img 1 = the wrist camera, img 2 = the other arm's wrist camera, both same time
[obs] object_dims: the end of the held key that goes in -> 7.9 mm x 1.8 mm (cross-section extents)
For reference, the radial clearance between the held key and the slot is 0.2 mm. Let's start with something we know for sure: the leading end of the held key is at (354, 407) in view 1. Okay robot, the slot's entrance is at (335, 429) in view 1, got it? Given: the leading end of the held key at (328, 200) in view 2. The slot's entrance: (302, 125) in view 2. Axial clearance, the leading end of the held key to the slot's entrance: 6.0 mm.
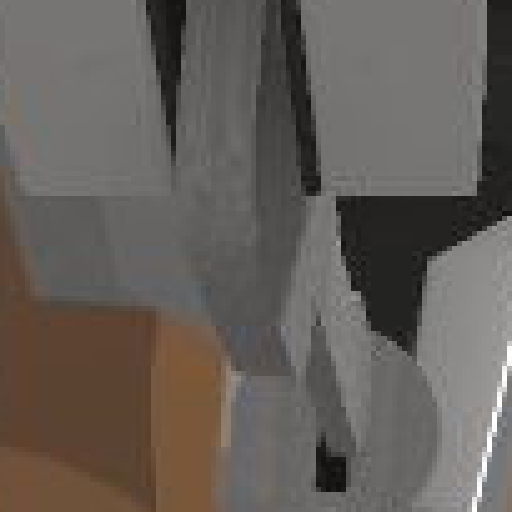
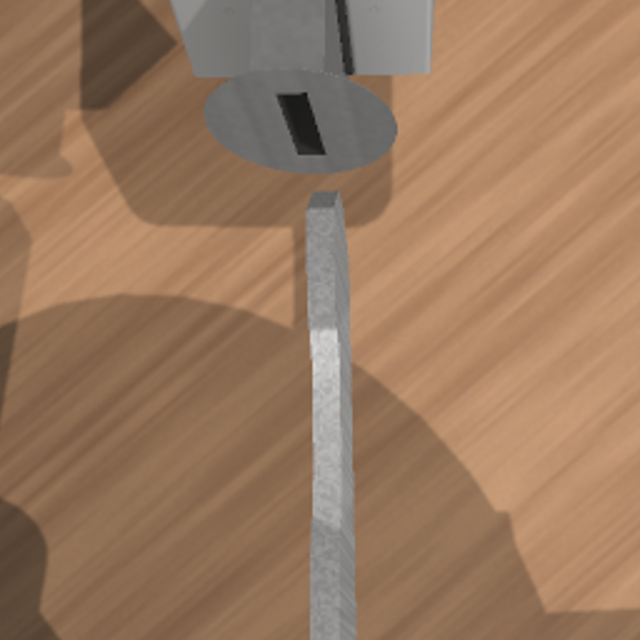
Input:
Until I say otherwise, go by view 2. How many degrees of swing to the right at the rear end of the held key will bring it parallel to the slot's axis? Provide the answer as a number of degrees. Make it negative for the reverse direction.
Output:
-1.4
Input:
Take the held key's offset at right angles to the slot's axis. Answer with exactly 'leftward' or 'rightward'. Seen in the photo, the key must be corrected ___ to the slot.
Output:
leftward
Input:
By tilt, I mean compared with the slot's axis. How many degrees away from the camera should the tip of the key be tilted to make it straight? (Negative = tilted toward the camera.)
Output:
-4.0°
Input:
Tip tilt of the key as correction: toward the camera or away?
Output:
As correction, the tip should be tilted 4.0° toward the camera.
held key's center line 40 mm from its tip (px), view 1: (278, 123)
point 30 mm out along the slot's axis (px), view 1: (257, 289)
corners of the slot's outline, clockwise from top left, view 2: (275, 92), (306, 92), (326, 154), (298, 155)
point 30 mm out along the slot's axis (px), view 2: (294, 530)
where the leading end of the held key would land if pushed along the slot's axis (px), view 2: (329, 124)
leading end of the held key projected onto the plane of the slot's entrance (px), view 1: (365, 430)
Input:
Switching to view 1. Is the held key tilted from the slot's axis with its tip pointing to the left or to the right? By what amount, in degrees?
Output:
left, 2.4°
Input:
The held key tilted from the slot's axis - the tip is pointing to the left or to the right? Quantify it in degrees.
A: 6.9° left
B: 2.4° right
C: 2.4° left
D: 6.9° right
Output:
C
